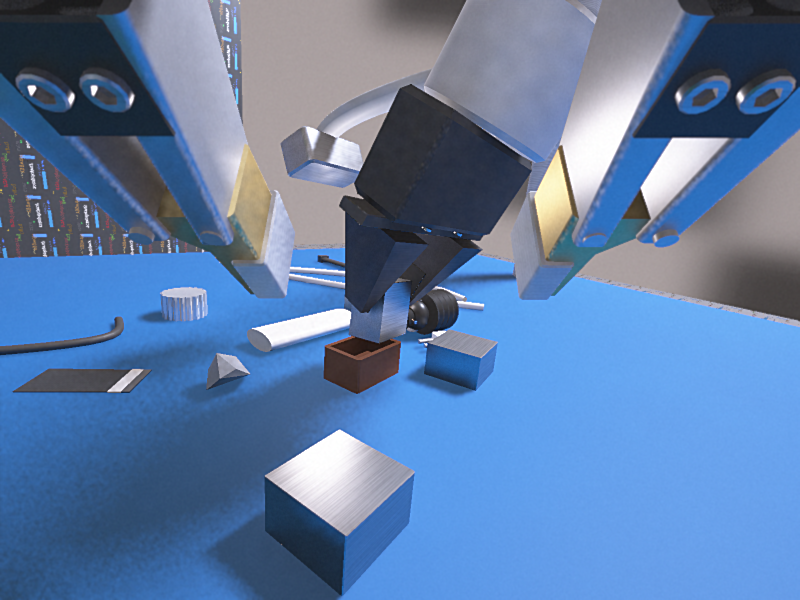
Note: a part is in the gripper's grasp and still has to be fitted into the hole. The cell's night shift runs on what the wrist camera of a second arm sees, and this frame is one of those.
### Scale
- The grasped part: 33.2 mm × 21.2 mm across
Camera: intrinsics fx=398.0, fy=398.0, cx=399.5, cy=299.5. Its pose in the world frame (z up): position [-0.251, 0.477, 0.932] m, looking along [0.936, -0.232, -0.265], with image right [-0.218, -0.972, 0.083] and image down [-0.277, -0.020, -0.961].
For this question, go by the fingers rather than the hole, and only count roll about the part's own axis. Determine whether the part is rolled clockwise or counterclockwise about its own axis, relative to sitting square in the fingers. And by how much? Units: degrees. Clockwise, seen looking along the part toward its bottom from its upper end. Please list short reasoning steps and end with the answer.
Across its bottom, its midline runs from (363, 330) to (393, 338)
Square in the fingers, that would run from (365, 330) to (391, 338)
So it's rolled about 8° counterclockwise
So: Counterclockwise, 8°

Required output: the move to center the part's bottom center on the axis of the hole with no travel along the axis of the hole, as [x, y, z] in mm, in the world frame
[-7.9, 9.5, 0.0]

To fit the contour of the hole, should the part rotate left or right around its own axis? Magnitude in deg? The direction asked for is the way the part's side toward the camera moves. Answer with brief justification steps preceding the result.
Across its bottom, its midline runs from (363, 330) to (393, 338)
Matched to the hole, that would run from (365, 330) to (391, 338)
So it's rolled about 8° right
So: Left, 8°

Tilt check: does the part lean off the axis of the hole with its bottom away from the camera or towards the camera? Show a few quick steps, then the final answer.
Bottom at (378, 334)
20 mm back along its center line: (381, 302)
If it were straight, that would be at (380, 303)
The difference has a component of 0.9 px away from the camera
At about 0.46 px/mm, that's 0.9 / 0.46 = 2.0 mm
Its upper end leans asin(2.0 / 20) = 6° that way, so its bottom points towards the camera
So: Towards

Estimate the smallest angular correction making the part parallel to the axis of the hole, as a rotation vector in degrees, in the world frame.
[-4, -5, 0]

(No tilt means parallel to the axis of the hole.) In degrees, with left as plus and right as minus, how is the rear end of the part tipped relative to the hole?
-3°

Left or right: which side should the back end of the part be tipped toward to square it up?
Left

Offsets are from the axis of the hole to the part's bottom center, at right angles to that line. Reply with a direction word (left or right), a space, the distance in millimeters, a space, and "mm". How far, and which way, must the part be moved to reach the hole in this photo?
left 8.0 mm

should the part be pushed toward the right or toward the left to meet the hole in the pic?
toward the left

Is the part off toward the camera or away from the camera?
away from the camera

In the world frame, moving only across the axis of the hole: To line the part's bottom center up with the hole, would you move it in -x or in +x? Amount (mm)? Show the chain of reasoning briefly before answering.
Move right ≈ -8.0 mm, along [-0.18, -0.98, 0.00]
Move away from the camera ≈ -9.4 mm, along [0.98, -0.18, 0.00]
x: -8.0 × -0.18 + -9.4 × 0.98 = -7.8 mm
So: -x, 7.8 mm

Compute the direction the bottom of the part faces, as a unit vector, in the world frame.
[-0.09, 0.06, -0.99]
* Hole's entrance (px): (364, 344)
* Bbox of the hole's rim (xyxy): [329, 332, 396, 357]
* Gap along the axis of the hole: 3.0 mm
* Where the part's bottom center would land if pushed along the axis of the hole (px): (377, 339)
